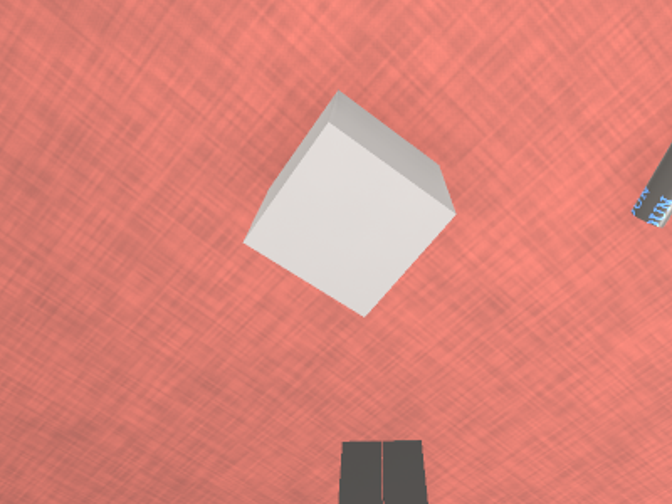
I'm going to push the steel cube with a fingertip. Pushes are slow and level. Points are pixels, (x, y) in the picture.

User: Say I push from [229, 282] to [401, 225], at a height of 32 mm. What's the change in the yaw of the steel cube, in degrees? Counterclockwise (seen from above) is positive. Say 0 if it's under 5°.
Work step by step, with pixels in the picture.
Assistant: In the picture, it goes mostly right.
The center of mass is at [351, 199].
The push's line passes below the center of mass.
Pushing right, below the center of mass, turns it counterclockwise.
Answer: 38
